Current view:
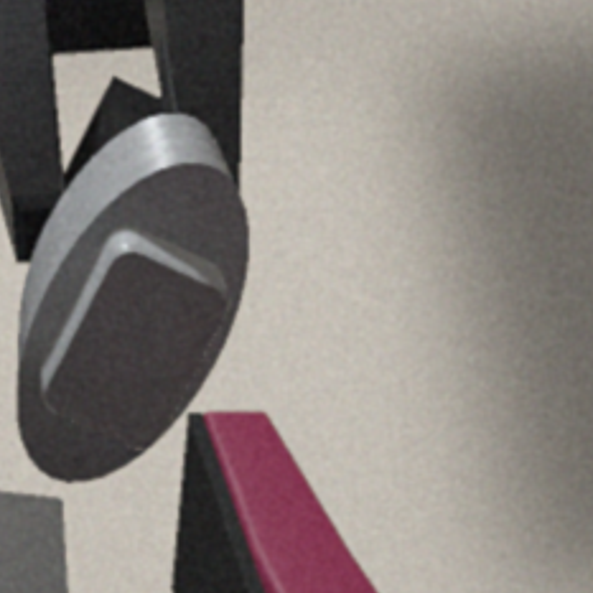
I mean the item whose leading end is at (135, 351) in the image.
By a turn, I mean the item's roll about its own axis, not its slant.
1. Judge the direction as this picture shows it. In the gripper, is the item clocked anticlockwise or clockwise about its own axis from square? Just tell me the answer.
clockwise
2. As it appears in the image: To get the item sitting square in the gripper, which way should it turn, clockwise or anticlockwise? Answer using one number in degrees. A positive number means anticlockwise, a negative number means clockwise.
30
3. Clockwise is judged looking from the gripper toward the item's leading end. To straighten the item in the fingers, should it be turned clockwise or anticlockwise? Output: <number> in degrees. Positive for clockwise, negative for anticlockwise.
30
